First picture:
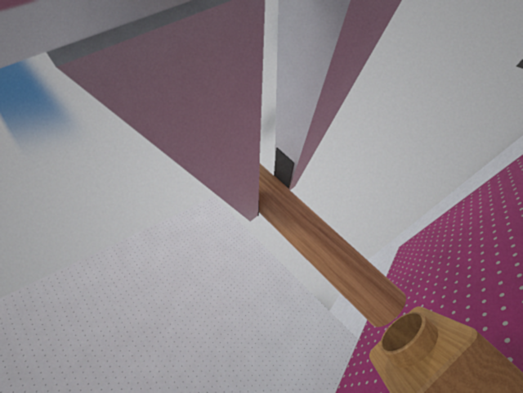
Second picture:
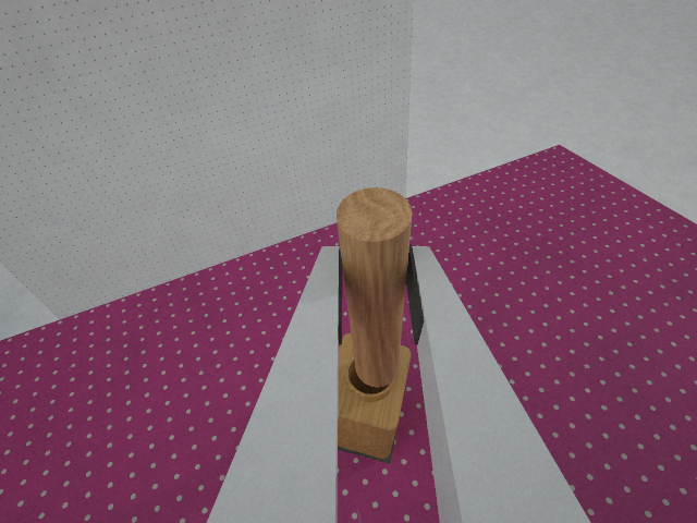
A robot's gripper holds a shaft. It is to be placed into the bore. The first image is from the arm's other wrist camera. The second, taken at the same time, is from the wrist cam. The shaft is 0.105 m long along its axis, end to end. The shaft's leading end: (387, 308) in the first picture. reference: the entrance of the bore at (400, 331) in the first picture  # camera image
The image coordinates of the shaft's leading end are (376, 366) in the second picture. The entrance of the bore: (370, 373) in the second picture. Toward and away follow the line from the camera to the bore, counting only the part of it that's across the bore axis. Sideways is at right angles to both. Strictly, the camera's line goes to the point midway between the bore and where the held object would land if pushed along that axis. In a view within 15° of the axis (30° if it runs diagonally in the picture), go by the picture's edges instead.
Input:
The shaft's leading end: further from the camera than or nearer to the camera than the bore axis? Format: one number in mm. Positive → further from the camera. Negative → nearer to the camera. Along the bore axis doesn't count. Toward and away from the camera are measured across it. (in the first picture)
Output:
-0.2
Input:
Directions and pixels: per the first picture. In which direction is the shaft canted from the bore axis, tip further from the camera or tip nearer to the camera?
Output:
Further
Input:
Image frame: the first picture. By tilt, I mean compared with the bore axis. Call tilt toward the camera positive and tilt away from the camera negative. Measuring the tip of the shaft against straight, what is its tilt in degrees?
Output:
-6°
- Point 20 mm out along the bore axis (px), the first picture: (365, 294)
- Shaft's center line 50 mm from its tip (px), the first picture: (307, 232)
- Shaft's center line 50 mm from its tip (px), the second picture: (375, 313)
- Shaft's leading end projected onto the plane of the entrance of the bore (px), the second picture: (375, 375)
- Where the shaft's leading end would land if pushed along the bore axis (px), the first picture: (406, 327)
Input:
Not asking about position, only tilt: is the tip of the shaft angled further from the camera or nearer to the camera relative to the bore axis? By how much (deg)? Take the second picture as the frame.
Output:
Further, 5°
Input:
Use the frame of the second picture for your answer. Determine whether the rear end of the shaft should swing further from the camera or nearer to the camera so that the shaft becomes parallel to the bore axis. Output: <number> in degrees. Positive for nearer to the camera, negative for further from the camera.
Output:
-5
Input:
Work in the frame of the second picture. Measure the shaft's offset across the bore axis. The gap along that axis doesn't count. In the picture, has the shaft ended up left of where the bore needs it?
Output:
No
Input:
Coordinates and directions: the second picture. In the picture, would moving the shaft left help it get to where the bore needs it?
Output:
Yes
